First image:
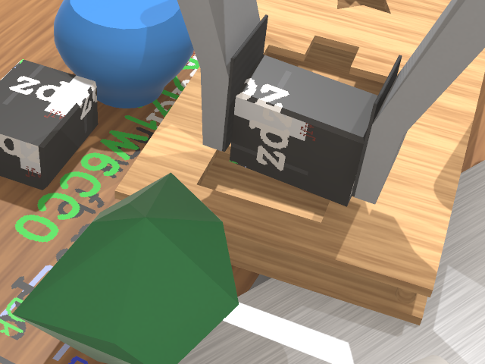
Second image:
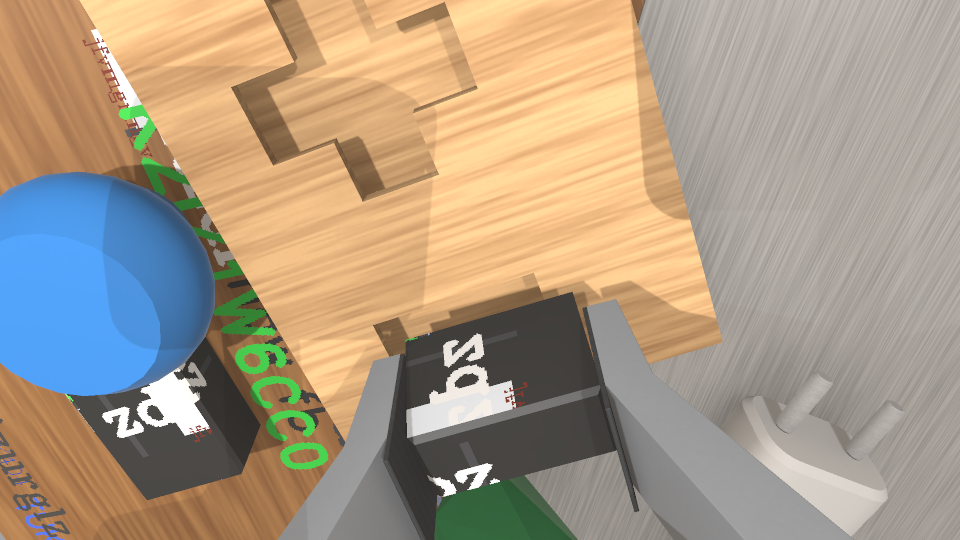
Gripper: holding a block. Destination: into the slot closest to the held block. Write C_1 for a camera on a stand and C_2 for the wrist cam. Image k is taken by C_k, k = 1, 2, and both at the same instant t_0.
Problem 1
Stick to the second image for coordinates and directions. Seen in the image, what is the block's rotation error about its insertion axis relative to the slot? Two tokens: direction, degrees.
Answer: clockwise 4
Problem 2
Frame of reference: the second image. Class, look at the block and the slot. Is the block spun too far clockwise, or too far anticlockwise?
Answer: clockwise
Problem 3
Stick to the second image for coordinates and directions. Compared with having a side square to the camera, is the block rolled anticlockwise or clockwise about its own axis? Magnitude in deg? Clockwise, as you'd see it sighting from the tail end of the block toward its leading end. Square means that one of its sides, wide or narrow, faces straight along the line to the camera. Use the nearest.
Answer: anticlockwise, 9°
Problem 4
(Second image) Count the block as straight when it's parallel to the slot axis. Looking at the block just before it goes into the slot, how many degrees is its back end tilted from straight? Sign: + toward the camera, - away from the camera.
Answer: -7°
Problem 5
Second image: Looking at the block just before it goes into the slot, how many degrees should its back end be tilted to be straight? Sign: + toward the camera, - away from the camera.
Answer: +7°
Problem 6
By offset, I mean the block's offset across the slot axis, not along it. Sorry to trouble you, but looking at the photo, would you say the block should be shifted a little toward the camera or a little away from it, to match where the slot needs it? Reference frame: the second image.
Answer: away
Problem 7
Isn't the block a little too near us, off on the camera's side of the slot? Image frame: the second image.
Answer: Yes
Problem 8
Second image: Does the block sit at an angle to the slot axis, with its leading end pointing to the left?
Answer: yes
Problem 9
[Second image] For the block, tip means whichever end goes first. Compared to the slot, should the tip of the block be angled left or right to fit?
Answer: Right.
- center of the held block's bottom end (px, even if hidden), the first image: [298, 164]
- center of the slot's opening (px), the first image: [268, 181]
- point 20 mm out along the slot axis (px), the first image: [277, 123]
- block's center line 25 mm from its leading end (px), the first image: [311, 97]
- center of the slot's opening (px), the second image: [468, 335]
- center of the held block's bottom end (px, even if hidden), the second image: [499, 343]
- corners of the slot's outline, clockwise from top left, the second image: [372, 325], [533, 272], [562, 345], [408, 392]
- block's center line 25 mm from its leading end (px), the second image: [516, 443]
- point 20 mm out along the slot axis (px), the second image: [466, 396]
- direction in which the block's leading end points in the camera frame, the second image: [-0.09, -0.59, 0.81]
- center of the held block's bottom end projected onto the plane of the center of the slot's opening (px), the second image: [498, 321]
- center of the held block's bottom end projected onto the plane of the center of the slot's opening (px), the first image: [294, 186]
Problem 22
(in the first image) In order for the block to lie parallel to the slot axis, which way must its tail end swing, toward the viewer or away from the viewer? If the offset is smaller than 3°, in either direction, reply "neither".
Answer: away
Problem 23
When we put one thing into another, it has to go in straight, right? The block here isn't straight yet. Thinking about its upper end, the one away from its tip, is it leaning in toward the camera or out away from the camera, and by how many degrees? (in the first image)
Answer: In toward the camera, 9 degrees.
